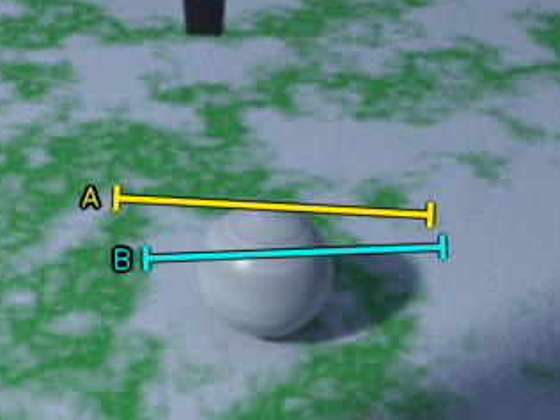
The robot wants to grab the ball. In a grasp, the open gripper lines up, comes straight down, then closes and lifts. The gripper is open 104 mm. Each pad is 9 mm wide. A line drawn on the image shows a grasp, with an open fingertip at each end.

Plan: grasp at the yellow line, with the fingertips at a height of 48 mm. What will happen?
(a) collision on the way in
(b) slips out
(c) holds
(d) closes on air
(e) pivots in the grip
d
